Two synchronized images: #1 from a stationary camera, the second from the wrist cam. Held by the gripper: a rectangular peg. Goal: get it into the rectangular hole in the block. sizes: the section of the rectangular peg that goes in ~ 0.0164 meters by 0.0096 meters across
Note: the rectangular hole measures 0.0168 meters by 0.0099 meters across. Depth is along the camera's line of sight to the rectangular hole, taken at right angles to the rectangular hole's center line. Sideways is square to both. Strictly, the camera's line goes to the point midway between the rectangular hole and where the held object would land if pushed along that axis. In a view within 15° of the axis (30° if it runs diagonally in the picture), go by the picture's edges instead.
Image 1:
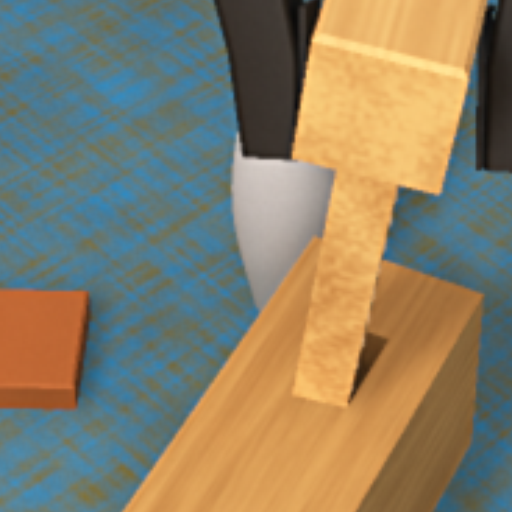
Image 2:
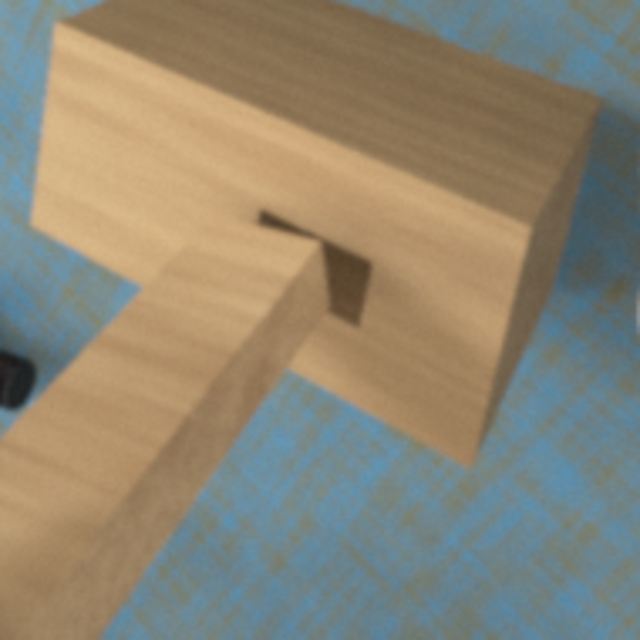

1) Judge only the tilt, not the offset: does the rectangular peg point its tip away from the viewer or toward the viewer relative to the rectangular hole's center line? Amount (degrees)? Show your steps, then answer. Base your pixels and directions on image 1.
Tip at (329, 365)
50 mm back along its center line: (370, 170)
If it were straight, that would be at (331, 155)
The difference has a component of 12.6 px toward the viewer
At about 4.32 px/mm, that's 12.6 / 4.32 = 2.9 mm
Its back end leans asin(2.9 / 50) = 3° that way, so its tip points away from the viewer
Answer: 3° away
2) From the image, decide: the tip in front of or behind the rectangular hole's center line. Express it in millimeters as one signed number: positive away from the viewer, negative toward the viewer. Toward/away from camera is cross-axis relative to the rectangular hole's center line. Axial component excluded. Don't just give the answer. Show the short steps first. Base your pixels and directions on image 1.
Image 1: tip at (329, 365), rectangular hole at (344, 362)
Image 2: tip at (270, 259), rectangular hole at (308, 267)
Let g be the gap along the axis, d the offset away from image 1's camera, and s the offset to the right in image 1
s ≈ -2.6 mm
In image 1 it looks -0.5 mm out along the axis: 0.66 g + 0.75 d = -0.5
In image 2 it looks 2.9 mm out along the axis: 0.65 g - 0.59 d + 0.48 s = 2.9
Solving: g = 3.2 mm, d = -3.5 mm
Answer: -3.5
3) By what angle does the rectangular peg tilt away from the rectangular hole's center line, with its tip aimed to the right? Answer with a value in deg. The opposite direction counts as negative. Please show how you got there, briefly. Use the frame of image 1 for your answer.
Tip at (329, 365)
50 mm back along its center line: (370, 170)
If it were straight, that would be at (331, 155)
The difference has a component of 39.3 px to the right
At about 6.35 px/mm, that's 39.3 / 6.35 = 6.2 mm
Its back end leans asin(6.2 / 50) = 7° that way, so its tip points to the left
Answer: -7
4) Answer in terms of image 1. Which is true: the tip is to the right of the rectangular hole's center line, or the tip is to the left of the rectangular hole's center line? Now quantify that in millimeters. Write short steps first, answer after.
Tip at (329, 365), rectangular hole at (344, 362)
Gap along the axis ≈ 3.2 mm
Pushed straight in, it lands at (329, 377)
Its miss has a component of 14.7 px to the left
Scale that way ≈ 5.7 px/mm
Offset = 14.7 / 5.7 = 2.6 mm
Answer: 2.6 mm left
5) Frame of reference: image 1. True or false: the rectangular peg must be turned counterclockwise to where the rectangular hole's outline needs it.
False
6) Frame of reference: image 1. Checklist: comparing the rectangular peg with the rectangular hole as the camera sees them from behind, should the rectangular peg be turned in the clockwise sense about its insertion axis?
Yes
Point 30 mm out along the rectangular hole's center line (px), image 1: (346, 242)
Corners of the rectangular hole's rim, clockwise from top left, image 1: (339, 321), (389, 339), (349, 404), (297, 385)
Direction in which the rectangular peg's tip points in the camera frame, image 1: [-0.23, 0.66, 0.72]
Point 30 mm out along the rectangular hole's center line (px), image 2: (181, 410)
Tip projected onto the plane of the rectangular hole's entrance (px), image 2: (281, 247)
